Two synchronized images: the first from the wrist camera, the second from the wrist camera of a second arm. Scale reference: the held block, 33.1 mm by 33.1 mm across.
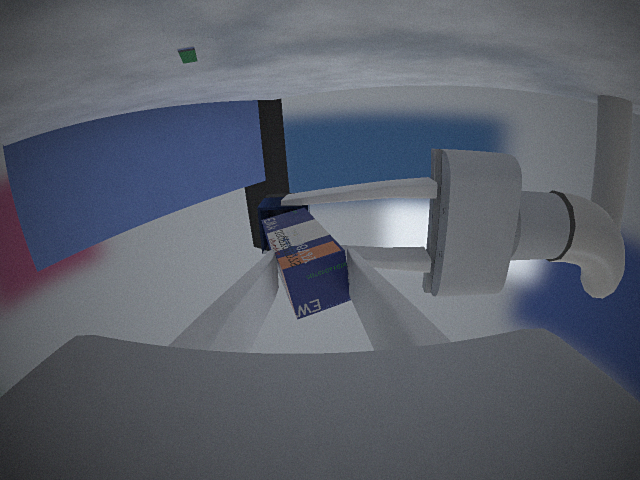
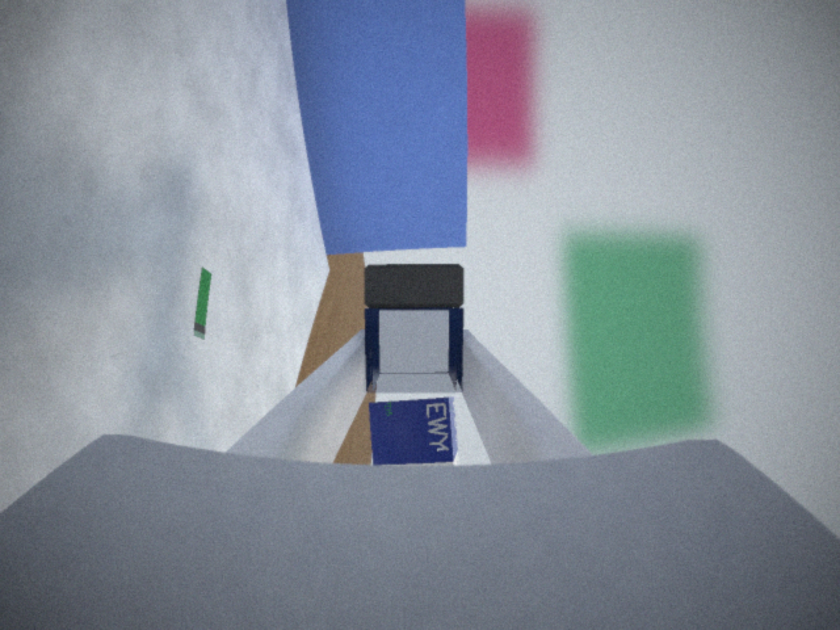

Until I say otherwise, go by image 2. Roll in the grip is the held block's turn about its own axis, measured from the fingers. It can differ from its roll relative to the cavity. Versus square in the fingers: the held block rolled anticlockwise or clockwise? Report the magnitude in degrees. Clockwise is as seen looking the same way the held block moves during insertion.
9.7 degrees anticlockwise
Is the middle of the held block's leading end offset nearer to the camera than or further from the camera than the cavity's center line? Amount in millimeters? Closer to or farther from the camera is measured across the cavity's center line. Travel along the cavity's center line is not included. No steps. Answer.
4 mm nearer
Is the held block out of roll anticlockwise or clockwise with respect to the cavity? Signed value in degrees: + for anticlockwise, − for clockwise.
9.1
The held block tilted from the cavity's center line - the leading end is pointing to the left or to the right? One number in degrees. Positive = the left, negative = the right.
3.7
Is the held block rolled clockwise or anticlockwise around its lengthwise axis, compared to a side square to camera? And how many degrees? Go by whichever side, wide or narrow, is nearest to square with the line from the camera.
9.5 degrees anticlockwise
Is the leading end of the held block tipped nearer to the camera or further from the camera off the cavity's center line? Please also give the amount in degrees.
17.4 degrees further
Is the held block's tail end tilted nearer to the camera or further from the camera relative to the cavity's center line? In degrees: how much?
17.4 degrees nearer
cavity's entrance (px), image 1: (284, 230)
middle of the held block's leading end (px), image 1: (288, 233)
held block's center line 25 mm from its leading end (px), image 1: (296, 247)
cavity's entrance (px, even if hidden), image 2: (414, 381)
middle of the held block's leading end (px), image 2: (414, 399)
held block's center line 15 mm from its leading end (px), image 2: (417, 433)
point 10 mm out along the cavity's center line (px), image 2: (414, 402)
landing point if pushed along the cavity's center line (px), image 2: (414, 383)
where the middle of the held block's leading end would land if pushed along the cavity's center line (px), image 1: (288, 230)
